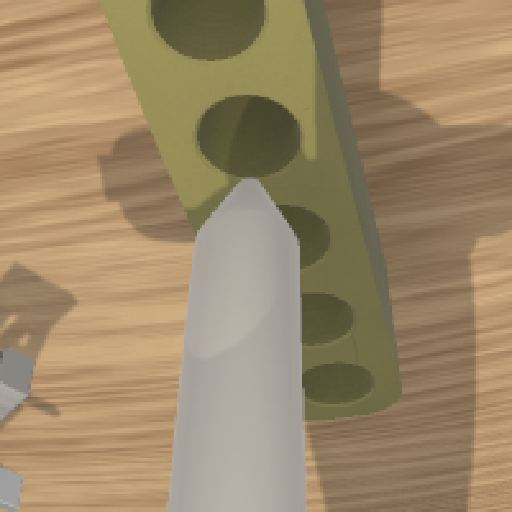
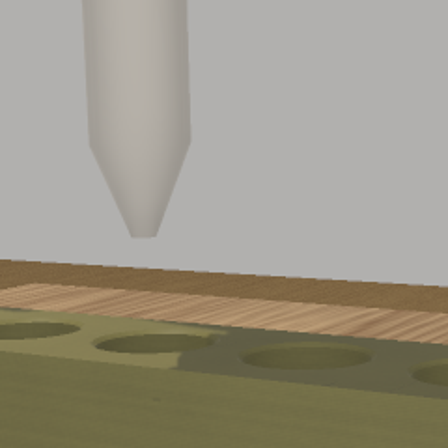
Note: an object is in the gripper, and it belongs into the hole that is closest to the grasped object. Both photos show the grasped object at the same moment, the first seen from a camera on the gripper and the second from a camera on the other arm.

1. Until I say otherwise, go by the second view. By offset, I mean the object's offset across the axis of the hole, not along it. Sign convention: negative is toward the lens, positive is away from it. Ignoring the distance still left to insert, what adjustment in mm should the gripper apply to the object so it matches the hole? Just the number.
-2.9

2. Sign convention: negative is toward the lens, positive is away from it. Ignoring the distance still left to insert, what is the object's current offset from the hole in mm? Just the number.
2.9

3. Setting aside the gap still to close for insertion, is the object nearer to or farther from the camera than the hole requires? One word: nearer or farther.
farther

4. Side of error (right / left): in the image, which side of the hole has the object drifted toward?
Left
